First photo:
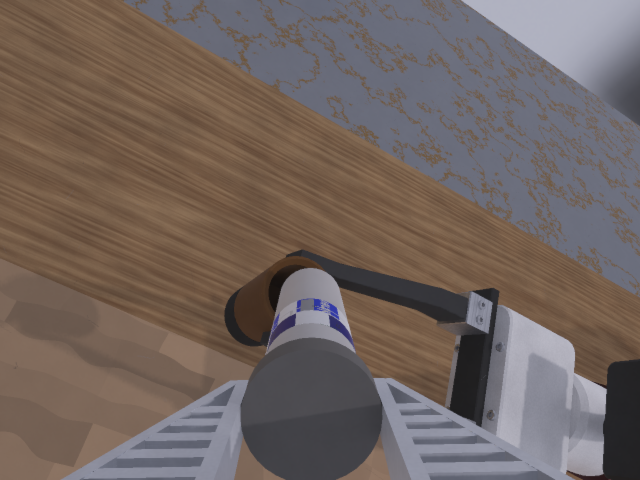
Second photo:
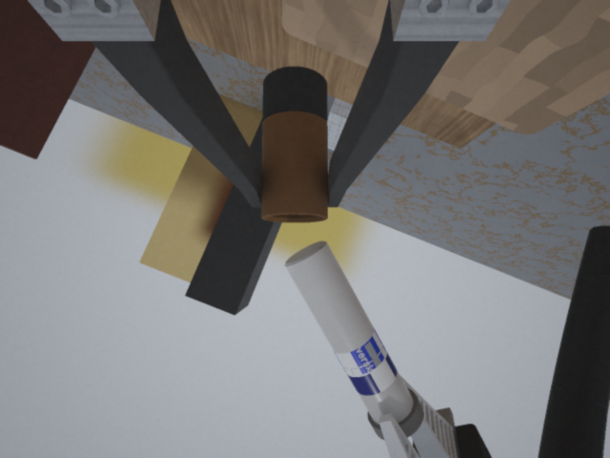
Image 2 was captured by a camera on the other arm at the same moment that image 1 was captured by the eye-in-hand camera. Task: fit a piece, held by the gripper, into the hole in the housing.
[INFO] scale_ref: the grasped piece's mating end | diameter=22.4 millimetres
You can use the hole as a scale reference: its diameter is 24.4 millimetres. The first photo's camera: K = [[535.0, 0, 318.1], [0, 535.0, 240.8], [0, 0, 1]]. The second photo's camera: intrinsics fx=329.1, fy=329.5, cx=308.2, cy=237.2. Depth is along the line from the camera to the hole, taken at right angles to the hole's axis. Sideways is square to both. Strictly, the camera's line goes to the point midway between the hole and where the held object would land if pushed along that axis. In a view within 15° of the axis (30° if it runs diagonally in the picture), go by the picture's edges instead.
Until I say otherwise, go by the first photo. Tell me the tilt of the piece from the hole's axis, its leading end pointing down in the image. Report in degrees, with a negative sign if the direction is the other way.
-12

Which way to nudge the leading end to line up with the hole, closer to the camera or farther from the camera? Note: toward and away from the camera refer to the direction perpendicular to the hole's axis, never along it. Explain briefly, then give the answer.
The first photo: leading end at [310, 297], hole at [299, 293]
The second photo: leading end at [304, 251], hole at [294, 218]
Let g be the gap along the axis, d the offset away from the first photo's camera, and s the offset downward in the first photo
s ≈ 3.2 mm
In the first photo it looks 3.0 mm out along the axis: 0.39 g + 0.92 d - 0.02 s = 3.0
In the second photo it looks 15.1 mm out along the axis: 0.99 g - 0.09 d - 0.1 s = 15.1
Solving: g = 15.3 mm, d = -3.2 mm
Answer: farther

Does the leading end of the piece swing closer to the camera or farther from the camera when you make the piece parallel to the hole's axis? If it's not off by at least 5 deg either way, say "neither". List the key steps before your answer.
Leading end at [310, 297]
50 mm back along its center line: [310, 339]
If it were straight, that would be at [374, 267]
The difference has a component of 76.6 px closer to the camera
At about 3.16 px/mm, that's 76.6 / 3.16 = 24.2 mm
Its rear end leans asin(24.2 / 50) = 29° that way, so its leading end points farther from the camera
Answer: closer

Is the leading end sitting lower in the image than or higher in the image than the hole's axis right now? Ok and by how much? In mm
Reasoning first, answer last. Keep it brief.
Leading end at [310, 297], hole at [299, 293]
Gap along the axis ≈ 15.2 mm
Pushed straight in, it lands at [296, 303]
Its miss has a component of 8.2 px down in the image
Scale that way ≈ 2.53 px/mm
Offset = 8.2 / 2.53 = 3.2 mm
Answer: lower, 3.2 mm
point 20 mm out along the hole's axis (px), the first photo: [318, 283]
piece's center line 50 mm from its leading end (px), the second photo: [354, 340]
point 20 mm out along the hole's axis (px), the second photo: [294, 262]
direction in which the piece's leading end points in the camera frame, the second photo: [-0.48, -0.86, -0.14]
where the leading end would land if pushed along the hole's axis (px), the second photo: [304, 219]
